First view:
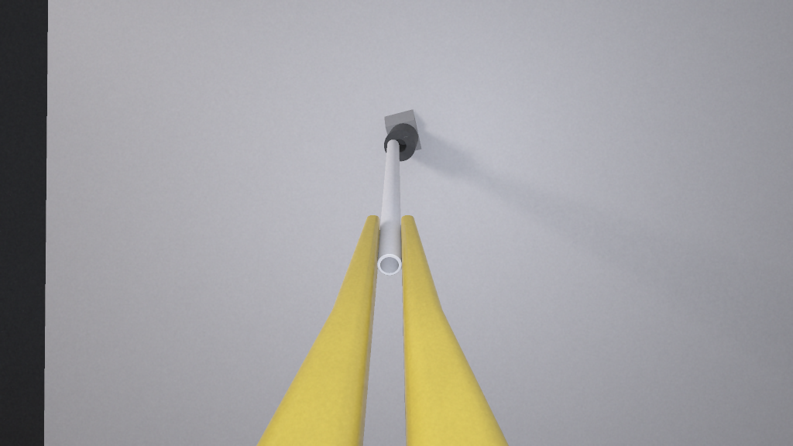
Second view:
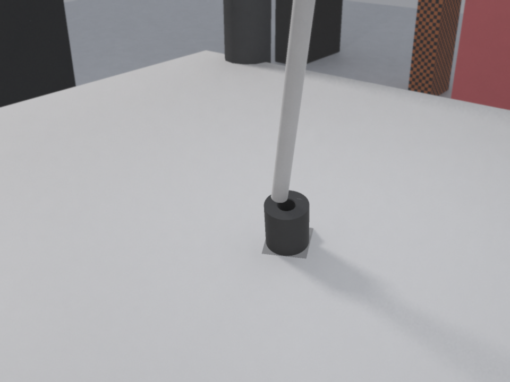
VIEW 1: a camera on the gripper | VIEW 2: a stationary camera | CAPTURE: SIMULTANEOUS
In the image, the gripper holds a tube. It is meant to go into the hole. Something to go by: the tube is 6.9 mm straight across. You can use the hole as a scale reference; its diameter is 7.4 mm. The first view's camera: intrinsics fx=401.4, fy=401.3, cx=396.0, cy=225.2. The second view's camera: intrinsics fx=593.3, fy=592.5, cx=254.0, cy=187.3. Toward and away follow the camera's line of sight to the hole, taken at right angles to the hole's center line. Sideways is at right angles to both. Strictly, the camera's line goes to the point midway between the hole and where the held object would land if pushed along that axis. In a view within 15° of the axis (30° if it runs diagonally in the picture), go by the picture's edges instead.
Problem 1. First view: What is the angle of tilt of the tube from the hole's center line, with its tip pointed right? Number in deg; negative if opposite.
-7
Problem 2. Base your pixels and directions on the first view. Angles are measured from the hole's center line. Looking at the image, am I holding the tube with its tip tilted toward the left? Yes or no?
Yes
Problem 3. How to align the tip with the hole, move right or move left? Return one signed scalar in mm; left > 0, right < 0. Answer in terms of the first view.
-3.5
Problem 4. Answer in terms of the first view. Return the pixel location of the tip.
(393, 145)
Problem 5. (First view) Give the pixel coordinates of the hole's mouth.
(399, 145)
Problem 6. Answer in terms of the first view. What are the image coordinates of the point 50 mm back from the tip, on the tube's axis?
(392, 171)
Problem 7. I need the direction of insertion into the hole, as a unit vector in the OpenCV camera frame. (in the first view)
[0.13, -0.42, 0.90]
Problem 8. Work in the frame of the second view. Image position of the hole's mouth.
(286, 204)
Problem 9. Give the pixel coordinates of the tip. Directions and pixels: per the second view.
(279, 196)
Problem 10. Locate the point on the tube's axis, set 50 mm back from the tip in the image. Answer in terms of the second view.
(292, 94)
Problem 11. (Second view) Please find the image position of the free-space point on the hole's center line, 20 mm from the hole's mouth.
(285, 165)
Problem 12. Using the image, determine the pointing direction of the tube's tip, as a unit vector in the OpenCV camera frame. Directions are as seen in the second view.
[-0.06, 0.73, 0.68]
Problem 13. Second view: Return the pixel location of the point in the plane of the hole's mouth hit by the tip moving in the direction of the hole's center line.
(279, 201)
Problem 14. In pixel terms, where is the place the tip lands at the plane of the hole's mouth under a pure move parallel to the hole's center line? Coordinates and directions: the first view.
(393, 144)
